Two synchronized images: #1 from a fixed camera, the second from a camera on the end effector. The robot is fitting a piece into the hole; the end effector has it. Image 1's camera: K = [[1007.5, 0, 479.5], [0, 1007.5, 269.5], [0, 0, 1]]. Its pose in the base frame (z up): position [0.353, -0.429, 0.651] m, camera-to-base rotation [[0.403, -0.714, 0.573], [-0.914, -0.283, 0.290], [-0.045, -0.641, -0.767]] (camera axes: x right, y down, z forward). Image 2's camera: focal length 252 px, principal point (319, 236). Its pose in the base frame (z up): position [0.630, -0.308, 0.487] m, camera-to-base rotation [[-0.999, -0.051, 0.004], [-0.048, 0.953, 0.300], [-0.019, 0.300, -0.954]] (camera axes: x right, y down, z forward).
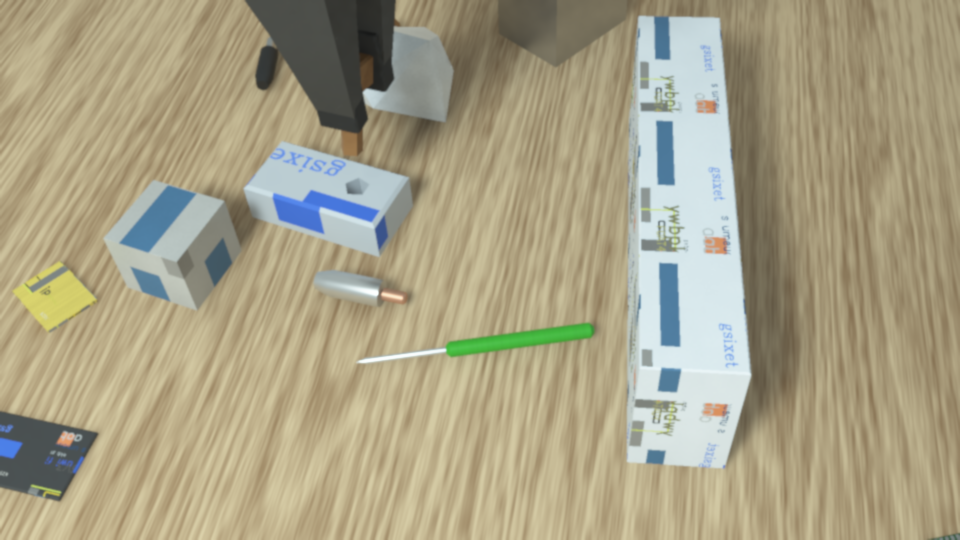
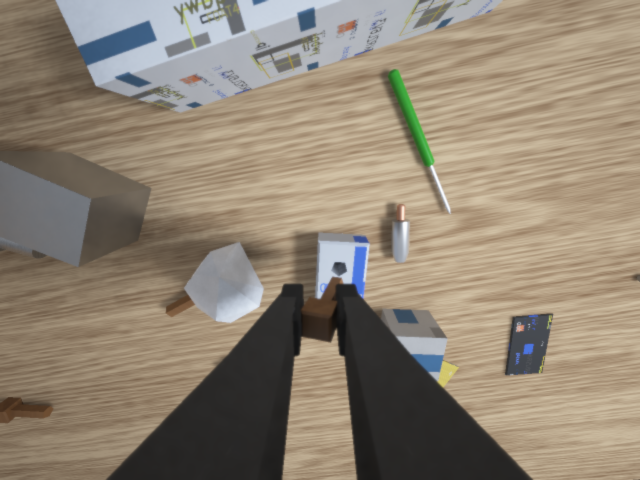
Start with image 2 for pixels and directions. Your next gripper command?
Swing the piece's back end 15° right and 2° away from the camera, pivoting on its tip. Roll it 3° clockwise, as seen from its back end. Move the piece 2.6 mm right. Then push it straight in.

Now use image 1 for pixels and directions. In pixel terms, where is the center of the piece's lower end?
(351, 151)

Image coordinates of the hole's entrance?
(356, 186)

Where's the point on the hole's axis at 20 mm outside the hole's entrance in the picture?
(350, 154)

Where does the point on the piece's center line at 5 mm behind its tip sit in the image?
(351, 141)

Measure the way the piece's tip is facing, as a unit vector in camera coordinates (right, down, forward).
[-0.06, 0.80, 0.59]

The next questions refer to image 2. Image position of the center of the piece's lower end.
(336, 283)

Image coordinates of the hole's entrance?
(339, 268)

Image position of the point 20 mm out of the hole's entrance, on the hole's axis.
(341, 282)

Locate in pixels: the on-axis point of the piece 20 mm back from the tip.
(328, 300)

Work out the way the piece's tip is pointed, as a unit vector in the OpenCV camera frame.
[0.28, -0.28, 0.92]

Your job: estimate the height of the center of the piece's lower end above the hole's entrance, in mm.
19.3

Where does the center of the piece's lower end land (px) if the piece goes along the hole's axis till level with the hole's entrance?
(335, 269)

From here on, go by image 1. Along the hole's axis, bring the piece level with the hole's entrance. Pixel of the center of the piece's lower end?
(357, 182)
